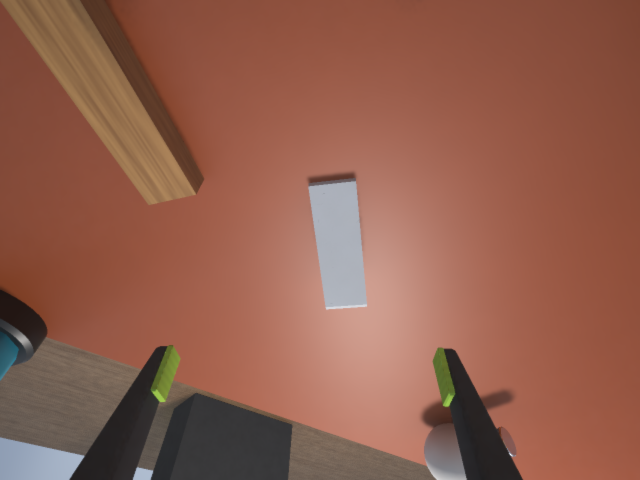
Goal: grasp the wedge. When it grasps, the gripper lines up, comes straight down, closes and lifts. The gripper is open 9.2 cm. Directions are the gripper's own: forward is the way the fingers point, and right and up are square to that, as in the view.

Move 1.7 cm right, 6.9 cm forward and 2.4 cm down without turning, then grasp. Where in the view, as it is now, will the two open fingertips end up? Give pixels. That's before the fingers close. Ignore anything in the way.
(262, 261) and (429, 261)

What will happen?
It's held firmly, and lifts cleanly.

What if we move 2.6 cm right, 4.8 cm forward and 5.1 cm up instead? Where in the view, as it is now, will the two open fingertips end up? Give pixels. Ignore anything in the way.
(249, 158) and (507, 156)
